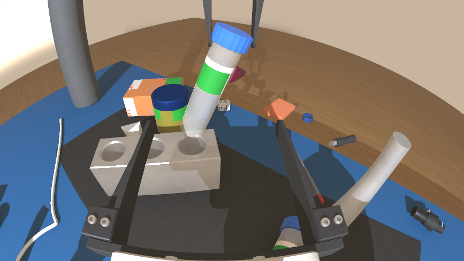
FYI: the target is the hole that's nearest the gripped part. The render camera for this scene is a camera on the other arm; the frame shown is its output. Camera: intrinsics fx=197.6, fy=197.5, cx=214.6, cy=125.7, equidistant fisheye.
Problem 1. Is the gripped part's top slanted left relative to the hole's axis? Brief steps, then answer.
Lower end at (191, 129)
50 mm back along its center line: (207, 92)
If it were straight, that would be at (188, 89)
The difference has a component of 18.4 px right
At about 1.04 px/mm, that's 18.4 / 1.04 = 17.7 mm
Its top leans asin(17.7 / 50) = 21° that way, so its lower end points left
So: no

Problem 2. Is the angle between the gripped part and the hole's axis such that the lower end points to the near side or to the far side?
far side

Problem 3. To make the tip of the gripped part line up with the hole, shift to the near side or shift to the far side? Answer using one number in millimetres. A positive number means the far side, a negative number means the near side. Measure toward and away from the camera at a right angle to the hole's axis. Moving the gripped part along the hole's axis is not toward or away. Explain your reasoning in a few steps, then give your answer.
Lower end at (191, 129), hole at (191, 144)
Gap along the axis ≈ 15.2 mm
Pushed straight in, it lands at (192, 139)
Its miss has a component of 4.7 px to the far side
Scale that way ≈ 0.6 px/mm
Offset = 4.7 / 0.6 = 7.8 mm
So: -7.8

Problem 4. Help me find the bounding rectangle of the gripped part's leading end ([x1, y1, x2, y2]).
[181, 121, 202, 137]

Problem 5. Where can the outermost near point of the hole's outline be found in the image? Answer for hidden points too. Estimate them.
(192, 153)

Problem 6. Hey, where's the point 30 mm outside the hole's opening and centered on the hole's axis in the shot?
(189, 123)

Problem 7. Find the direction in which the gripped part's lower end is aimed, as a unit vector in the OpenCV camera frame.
[-0.37, 0.72, 0.59]

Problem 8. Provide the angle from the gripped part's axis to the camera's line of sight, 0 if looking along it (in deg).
50°

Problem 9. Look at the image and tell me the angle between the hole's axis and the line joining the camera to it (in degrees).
46°

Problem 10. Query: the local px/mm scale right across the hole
0.9
